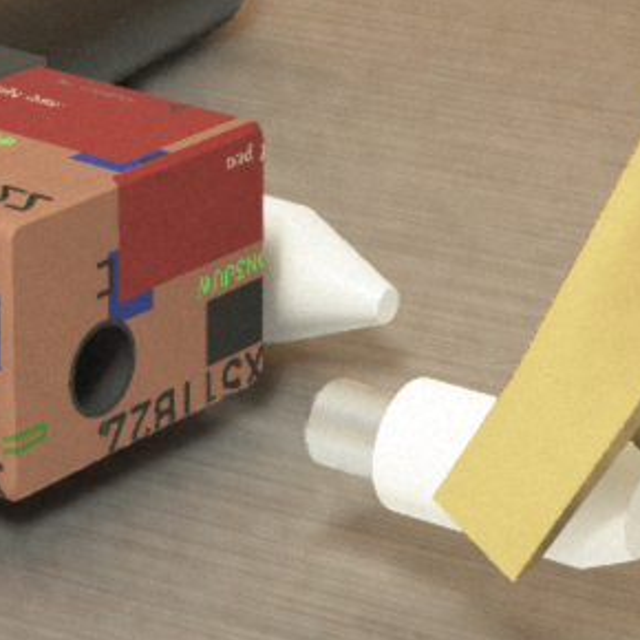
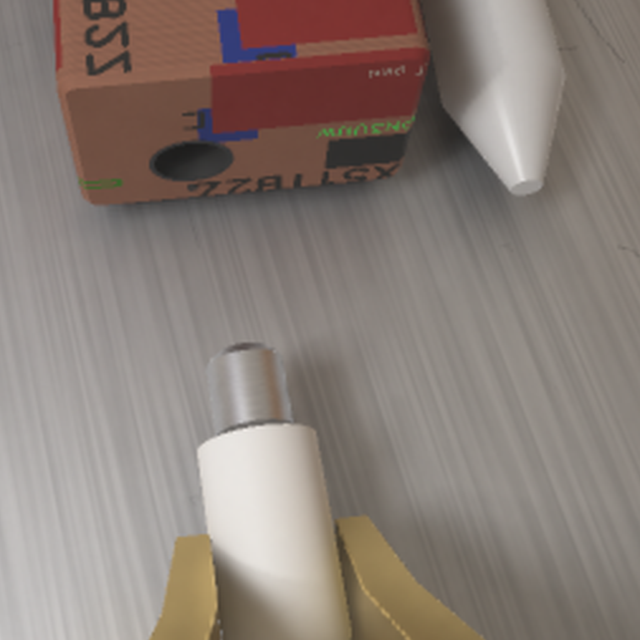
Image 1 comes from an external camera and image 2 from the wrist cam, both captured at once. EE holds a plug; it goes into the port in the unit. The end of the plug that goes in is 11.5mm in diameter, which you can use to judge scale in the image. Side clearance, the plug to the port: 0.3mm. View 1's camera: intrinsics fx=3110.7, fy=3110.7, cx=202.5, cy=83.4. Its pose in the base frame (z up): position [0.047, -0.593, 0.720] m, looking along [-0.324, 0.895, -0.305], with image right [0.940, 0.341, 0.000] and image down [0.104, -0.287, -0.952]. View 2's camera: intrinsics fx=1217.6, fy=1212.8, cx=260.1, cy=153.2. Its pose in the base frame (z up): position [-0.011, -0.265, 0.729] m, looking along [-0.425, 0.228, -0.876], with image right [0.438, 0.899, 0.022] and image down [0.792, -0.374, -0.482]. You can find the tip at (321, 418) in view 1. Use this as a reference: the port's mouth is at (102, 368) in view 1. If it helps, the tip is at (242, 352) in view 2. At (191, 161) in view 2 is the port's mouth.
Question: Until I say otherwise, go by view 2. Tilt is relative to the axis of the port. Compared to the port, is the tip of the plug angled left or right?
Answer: Left.

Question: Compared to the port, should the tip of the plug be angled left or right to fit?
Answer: Right.

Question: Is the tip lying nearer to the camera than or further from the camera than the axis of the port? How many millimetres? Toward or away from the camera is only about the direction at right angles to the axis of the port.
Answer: 0 mm

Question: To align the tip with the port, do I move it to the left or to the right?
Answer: left

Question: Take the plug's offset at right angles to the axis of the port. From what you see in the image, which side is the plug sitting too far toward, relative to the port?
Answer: The right
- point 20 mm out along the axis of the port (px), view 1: (217, 406)
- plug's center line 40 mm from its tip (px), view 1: (587, 496)
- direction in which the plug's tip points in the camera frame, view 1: [-0.80, -0.18, 0.57]
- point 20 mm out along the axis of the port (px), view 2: (203, 273)
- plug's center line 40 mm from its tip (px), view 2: (286, 631)
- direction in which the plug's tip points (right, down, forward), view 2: [-0.15, -0.87, 0.48]
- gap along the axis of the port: 34 mm
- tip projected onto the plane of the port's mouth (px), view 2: (219, 157)
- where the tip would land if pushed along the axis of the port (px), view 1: (124, 354)
